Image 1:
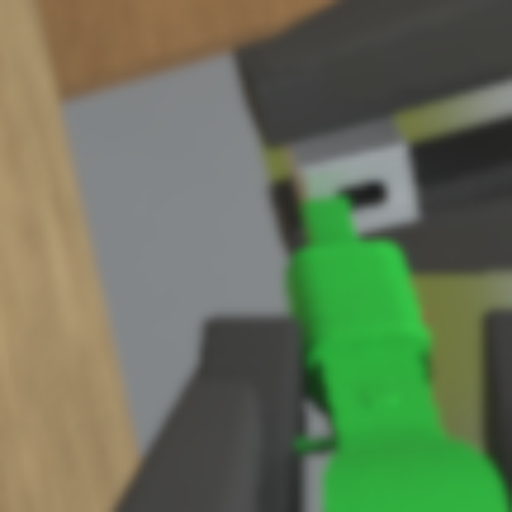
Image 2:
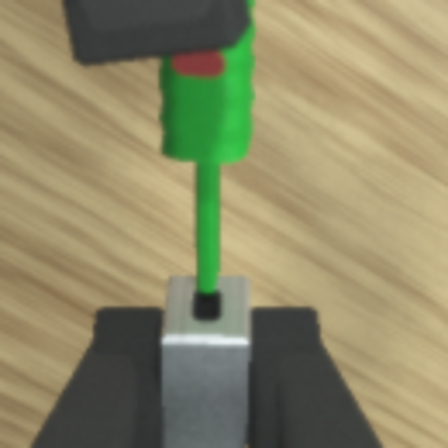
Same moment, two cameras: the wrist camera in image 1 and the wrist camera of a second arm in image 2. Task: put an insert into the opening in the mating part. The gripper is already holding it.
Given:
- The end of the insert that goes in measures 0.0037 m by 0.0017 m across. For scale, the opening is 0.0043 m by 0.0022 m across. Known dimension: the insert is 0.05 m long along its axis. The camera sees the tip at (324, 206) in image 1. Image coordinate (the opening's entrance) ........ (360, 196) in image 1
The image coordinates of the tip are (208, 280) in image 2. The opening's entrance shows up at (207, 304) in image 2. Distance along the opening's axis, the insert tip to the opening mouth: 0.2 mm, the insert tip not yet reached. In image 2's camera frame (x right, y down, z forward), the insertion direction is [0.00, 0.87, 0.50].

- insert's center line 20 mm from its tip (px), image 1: (357, 329)
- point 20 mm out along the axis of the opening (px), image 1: (409, 314)
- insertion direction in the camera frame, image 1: [-0.15, -0.39, 0.91]
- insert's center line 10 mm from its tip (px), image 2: (208, 176)
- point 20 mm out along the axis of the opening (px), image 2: (207, 84)
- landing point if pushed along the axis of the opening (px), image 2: (208, 282)
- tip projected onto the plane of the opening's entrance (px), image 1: (323, 205)
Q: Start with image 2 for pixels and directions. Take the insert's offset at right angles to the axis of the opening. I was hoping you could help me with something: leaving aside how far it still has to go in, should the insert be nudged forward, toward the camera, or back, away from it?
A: forward
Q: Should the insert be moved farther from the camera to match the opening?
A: No
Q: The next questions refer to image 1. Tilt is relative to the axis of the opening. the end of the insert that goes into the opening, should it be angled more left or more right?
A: left
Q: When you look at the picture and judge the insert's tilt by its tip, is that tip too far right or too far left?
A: The tip is too far right.
